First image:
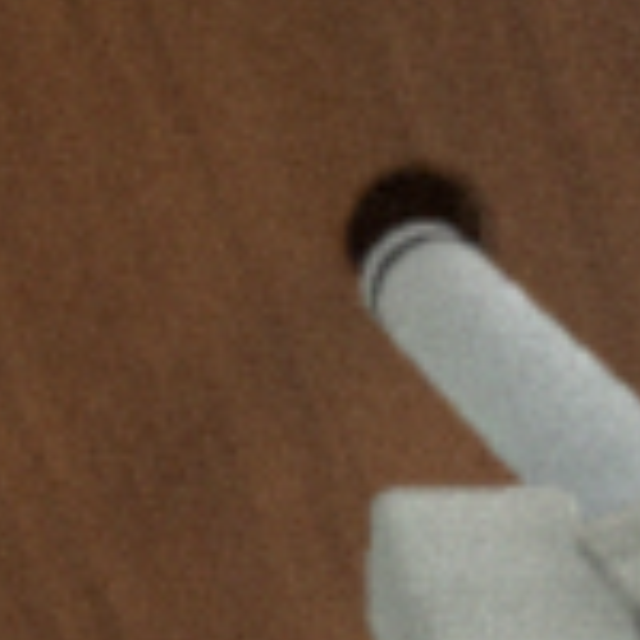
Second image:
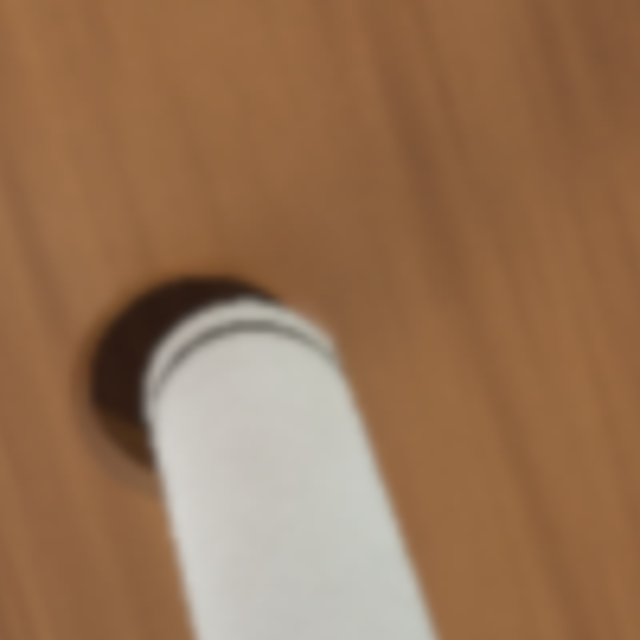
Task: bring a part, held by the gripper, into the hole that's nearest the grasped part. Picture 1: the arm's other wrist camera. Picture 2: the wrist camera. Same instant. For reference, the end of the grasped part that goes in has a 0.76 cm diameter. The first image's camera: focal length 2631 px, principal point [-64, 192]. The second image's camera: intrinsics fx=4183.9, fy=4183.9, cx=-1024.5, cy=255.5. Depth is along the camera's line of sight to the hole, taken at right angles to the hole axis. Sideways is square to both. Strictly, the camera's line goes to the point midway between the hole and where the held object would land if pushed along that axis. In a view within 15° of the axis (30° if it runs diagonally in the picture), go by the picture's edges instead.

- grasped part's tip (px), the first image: [419, 280]
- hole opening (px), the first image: [415, 239]
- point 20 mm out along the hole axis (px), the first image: [491, 345]
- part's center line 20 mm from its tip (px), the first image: [529, 390]
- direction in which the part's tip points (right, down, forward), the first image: [-0.15, -0.29, 0.95]
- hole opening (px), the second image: [204, 384]
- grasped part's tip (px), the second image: [245, 393]
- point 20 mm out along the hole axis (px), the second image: [303, 564]
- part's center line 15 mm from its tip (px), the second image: [283, 530]
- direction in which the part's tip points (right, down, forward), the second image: [0.19, -0.31, 0.93]
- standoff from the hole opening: 4.5 mm
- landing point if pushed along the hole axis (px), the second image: [224, 356]
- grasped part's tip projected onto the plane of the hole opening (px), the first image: [404, 257]
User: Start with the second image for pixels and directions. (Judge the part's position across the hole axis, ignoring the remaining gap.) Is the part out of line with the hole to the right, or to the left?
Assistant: right
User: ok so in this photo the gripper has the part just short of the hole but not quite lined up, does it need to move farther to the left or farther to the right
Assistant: farther to the left
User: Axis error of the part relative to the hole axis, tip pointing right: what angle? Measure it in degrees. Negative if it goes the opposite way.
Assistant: 4.9
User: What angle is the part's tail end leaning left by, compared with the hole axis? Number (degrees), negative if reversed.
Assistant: 4.9
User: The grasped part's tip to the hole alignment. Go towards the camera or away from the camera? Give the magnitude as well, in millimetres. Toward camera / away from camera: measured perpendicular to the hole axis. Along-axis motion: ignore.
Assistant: 0.7 mm away
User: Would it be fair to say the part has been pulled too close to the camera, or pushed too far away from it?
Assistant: pulled
